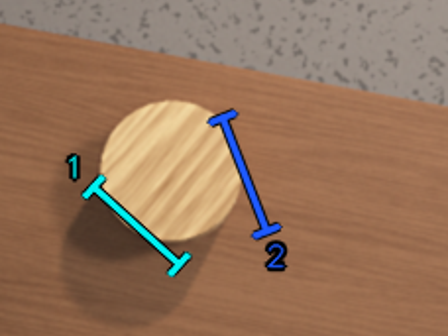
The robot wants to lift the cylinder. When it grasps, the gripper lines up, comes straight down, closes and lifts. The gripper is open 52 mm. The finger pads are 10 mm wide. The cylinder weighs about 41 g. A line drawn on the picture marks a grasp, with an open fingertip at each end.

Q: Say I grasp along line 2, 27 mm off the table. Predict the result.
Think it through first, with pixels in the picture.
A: Open fingertips: (222, 117) and (266, 231)
Way in: clear.
Between the pads: nothing. They close 3 mm short of it.
Answer: The fingers miss it, and close on air.
